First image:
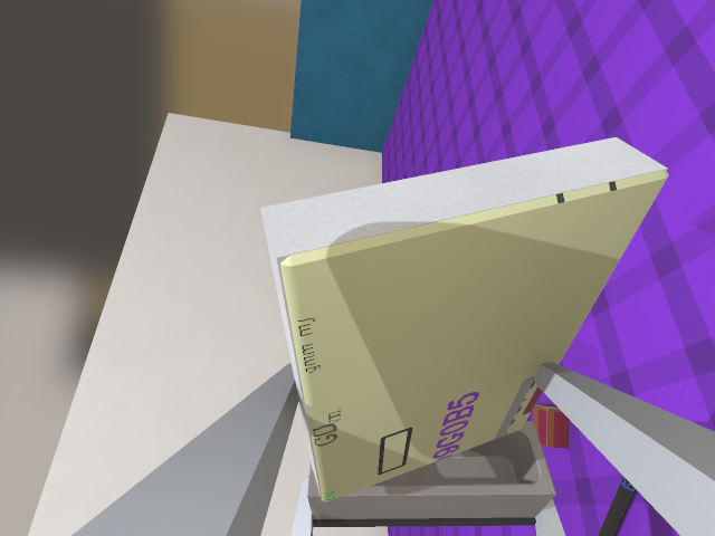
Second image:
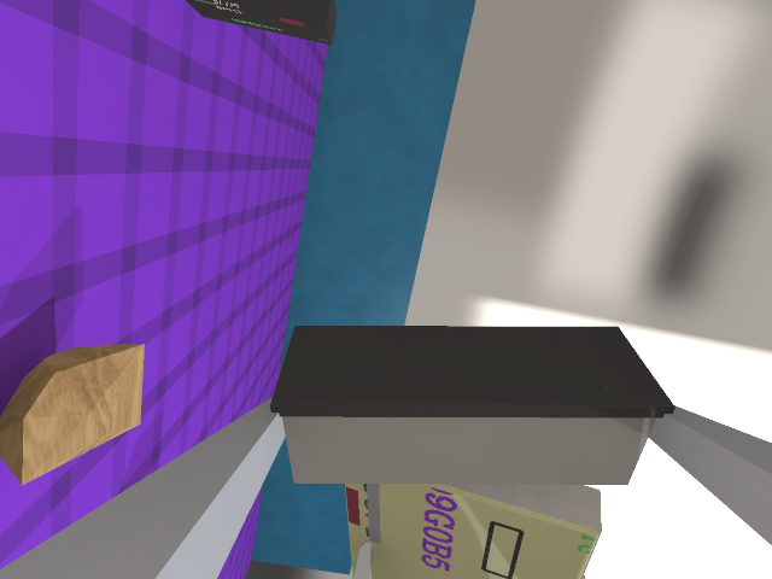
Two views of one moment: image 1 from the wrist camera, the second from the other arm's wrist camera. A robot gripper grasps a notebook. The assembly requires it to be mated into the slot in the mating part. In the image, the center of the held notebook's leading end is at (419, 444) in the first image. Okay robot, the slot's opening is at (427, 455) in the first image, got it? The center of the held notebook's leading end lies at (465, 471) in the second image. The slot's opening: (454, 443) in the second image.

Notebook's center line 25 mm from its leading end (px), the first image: (429, 402)
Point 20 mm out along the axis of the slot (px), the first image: (435, 426)
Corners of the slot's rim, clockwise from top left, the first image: (321, 430), (527, 429), (542, 482), (318, 484)
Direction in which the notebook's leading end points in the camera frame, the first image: [0.00, 0.71, 0.70]
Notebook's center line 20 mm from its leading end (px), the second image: (459, 517)
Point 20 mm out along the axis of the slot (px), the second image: (449, 493)
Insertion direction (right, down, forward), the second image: [-0.01, -0.85, -0.53]
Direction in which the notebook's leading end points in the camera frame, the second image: [-0.01, -0.85, -0.53]
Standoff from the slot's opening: 9.9 mm
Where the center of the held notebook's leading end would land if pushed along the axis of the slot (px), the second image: (468, 445)
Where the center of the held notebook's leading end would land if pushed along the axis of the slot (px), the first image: (416, 457)
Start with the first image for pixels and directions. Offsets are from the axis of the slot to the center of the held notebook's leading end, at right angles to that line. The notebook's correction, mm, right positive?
3.1 mm
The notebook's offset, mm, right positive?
-3.1 mm
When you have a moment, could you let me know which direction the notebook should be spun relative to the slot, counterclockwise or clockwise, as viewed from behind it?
Clockwise
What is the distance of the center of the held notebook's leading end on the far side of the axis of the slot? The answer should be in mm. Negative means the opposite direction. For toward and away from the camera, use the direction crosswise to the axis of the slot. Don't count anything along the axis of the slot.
-1.7
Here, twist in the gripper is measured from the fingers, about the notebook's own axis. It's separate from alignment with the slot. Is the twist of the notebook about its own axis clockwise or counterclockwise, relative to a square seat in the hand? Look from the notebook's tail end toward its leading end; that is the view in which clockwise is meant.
Counterclockwise
